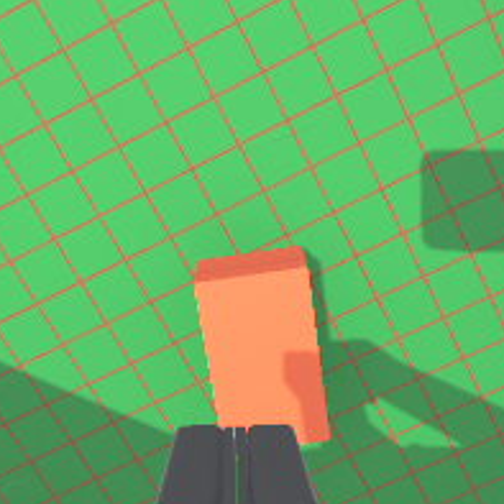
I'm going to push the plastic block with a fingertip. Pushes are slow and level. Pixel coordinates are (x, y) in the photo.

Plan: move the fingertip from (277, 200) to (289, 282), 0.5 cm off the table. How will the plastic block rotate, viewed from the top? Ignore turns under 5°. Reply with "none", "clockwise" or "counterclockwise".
clockwise

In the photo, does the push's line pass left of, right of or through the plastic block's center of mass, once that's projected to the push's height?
Right of it

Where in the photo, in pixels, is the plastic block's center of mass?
(262, 349)

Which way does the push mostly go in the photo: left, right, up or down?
down
